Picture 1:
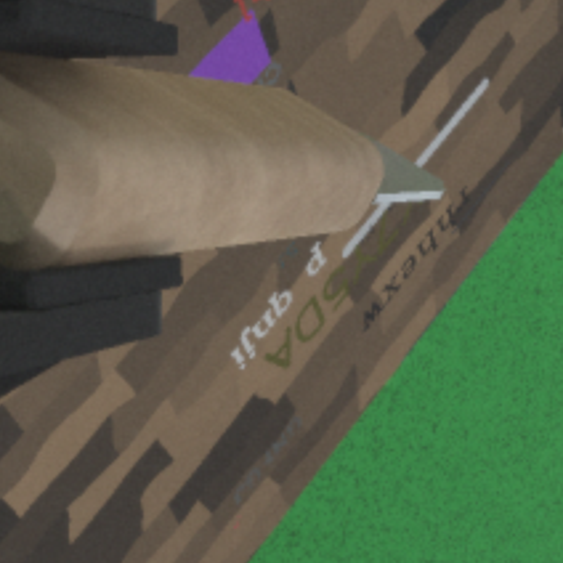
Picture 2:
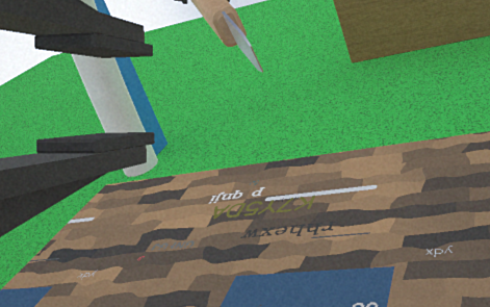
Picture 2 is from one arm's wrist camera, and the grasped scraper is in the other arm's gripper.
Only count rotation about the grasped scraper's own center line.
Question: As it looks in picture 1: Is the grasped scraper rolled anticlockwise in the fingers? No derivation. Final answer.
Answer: No
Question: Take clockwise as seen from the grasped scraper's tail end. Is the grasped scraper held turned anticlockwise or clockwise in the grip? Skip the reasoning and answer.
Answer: Clockwise
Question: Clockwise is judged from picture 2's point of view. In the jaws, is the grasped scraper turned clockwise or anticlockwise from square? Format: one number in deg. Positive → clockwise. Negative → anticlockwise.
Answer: -31.4
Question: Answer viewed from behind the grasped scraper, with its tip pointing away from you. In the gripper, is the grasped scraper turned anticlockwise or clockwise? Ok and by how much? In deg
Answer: 31.4° clockwise
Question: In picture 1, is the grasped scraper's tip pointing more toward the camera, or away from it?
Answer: Away
